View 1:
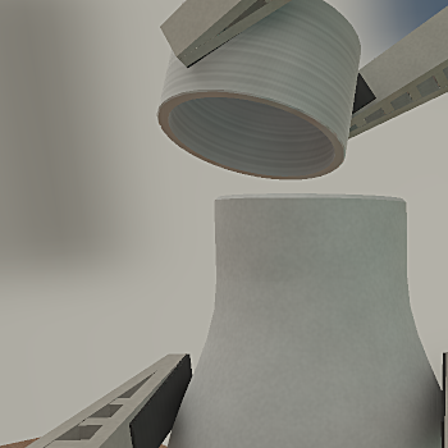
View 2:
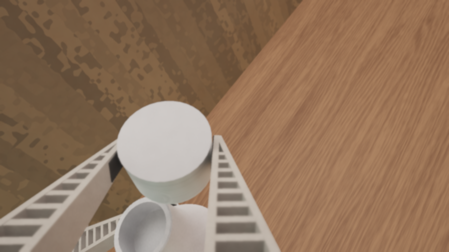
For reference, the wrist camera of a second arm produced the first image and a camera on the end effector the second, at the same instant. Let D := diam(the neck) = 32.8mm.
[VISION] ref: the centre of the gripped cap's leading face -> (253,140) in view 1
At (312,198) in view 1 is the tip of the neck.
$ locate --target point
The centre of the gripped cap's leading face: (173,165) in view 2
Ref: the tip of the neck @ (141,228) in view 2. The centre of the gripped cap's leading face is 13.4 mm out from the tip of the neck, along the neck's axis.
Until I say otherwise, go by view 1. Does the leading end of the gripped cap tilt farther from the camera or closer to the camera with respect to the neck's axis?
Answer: closer

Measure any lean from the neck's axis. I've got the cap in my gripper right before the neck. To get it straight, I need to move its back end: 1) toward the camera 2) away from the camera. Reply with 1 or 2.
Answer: 1

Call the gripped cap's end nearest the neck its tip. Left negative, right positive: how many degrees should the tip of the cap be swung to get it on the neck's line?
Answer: 10°

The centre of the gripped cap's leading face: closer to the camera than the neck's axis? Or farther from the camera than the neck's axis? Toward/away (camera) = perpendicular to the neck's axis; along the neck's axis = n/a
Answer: farther

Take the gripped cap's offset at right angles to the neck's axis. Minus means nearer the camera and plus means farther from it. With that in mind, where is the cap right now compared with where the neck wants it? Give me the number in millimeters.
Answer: +31.1 mm

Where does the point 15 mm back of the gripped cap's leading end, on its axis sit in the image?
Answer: (265,77)

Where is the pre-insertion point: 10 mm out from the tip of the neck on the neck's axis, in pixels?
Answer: (311,140)

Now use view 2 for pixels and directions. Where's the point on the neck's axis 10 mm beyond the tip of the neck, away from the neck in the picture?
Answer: (129,223)

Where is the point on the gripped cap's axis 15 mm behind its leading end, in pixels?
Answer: (168,150)

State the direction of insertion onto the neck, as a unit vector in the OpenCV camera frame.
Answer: [0.35, 0.52, 0.78]

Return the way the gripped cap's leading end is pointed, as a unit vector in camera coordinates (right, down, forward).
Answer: [-0.02, 0.56, 0.83]

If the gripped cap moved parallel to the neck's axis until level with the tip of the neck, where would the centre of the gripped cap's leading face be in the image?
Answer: (186,175)

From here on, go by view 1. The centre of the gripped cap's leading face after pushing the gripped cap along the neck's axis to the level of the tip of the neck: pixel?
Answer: (255,205)
